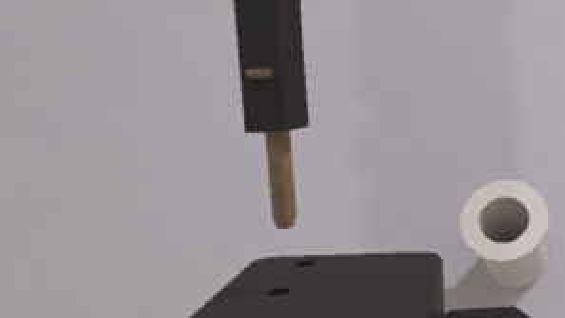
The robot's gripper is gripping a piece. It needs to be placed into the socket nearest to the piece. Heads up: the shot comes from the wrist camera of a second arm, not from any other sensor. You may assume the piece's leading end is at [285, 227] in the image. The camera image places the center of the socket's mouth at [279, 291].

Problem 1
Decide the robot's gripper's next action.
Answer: Roll the piece 13° anticlockwise, as seen from its rear end. Move the piece 1.1 mm to the left. Then slide it straight in.
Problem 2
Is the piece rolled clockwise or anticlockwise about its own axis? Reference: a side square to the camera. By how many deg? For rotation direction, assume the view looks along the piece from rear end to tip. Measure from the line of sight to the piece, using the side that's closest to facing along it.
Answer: clockwise, 24°
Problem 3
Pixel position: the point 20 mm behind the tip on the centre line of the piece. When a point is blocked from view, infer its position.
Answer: [271, 50]
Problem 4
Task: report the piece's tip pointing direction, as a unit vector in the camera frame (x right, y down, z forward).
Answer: [0.06, 0.98, 0.20]
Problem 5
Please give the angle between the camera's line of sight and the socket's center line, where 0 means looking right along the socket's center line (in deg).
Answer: 79°
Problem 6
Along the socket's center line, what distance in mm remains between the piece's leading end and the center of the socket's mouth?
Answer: 7.6 mm
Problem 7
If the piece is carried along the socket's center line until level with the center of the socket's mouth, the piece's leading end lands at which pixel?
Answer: [289, 291]
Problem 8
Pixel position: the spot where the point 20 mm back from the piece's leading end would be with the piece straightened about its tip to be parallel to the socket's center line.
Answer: [274, 50]
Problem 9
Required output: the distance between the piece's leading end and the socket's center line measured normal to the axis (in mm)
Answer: 1.2 mm
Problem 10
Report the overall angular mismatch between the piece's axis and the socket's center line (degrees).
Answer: 1°
